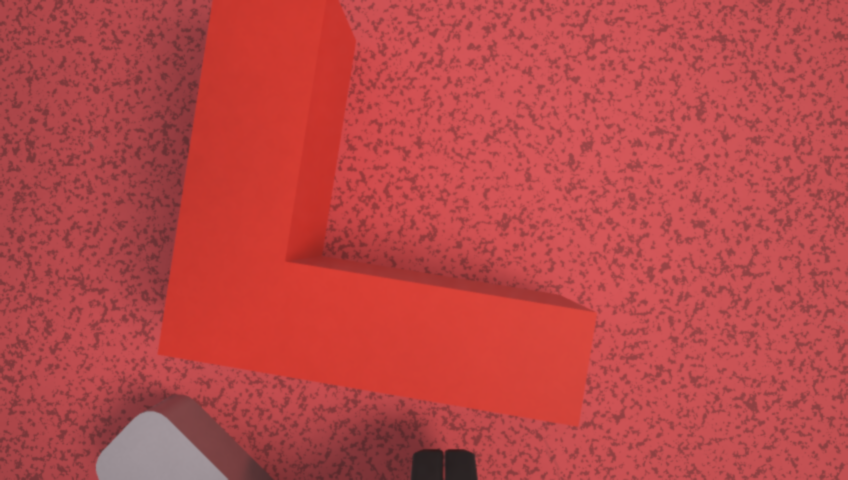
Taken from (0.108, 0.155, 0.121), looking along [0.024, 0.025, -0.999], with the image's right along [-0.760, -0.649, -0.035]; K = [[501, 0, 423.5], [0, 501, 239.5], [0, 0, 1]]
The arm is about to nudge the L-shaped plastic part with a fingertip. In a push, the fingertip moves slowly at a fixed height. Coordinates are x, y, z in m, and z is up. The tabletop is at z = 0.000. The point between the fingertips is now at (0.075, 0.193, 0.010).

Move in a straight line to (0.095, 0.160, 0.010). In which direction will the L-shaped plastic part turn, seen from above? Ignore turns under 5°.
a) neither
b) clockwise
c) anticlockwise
c

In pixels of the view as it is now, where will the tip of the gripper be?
(474, 293)
